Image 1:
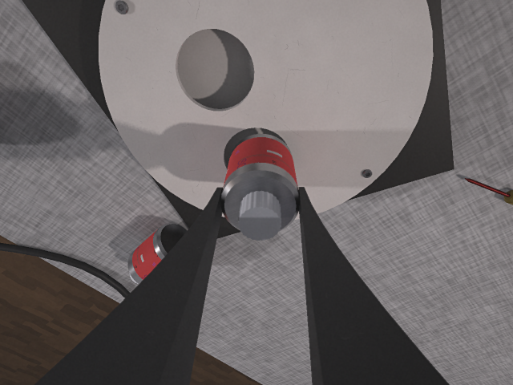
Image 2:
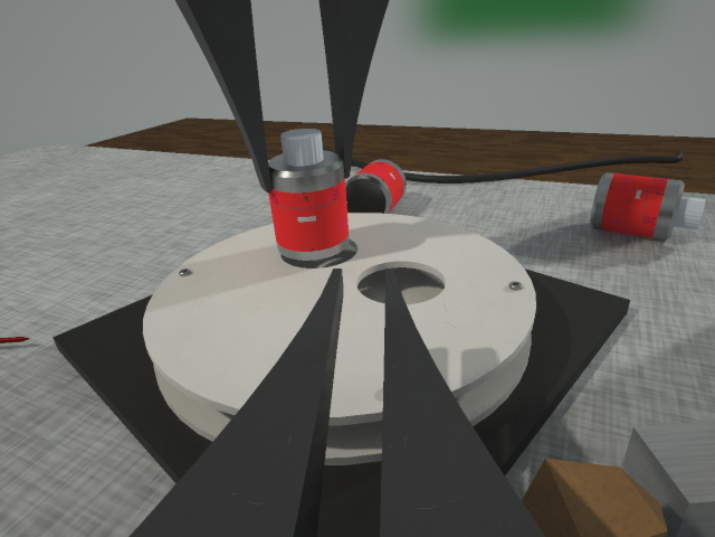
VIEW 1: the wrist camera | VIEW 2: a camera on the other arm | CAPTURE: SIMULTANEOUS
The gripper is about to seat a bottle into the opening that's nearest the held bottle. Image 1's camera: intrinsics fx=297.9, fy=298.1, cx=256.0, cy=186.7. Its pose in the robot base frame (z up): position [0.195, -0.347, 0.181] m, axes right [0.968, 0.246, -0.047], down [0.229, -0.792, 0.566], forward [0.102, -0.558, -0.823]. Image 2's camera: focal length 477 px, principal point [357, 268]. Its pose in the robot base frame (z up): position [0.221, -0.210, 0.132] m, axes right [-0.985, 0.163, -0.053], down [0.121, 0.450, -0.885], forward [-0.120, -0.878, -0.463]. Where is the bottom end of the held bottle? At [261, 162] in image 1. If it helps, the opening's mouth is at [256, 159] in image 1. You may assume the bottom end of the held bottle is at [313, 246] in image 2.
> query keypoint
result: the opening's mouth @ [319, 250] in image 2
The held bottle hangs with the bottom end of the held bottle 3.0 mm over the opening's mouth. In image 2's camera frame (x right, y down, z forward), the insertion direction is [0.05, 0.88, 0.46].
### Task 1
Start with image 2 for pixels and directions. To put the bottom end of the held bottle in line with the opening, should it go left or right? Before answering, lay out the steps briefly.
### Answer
Leading end at [313, 246], opening at [319, 250]
Gap along the axis ≈ 3.0 mm
Pushed straight in, it lands at [314, 251]
Its miss has a component of 5.2 px left
Scale that way ≈ 1.97 px/mm
Offset = 5.2 / 1.97 = 2.6 mm
Final answer: right
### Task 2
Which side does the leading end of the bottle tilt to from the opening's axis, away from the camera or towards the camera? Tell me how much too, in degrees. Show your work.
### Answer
If it were straight, the bottle would be seen about 66° from end-on
It's seen about 63° from end-on
Its back end leans 66 - 63 = 3° towards the camera, so its leading end points away from the camera
Final answer: away, 3 degrees
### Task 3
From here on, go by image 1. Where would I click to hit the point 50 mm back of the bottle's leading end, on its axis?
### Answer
[259, 214]
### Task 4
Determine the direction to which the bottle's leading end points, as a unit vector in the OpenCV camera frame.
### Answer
[0.03, -0.53, 0.85]
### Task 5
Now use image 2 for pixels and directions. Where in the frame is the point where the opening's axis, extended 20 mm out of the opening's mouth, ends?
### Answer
[315, 213]
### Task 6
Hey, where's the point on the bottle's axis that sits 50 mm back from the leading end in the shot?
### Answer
[302, 148]
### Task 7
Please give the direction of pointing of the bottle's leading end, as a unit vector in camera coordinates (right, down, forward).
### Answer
[0.06, 0.86, 0.50]
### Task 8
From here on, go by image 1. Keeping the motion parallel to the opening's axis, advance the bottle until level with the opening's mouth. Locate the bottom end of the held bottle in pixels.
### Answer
[261, 159]
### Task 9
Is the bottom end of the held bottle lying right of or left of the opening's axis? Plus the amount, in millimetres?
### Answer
right, 2.7 mm
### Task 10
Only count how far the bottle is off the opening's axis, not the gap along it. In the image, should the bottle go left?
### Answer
Yes
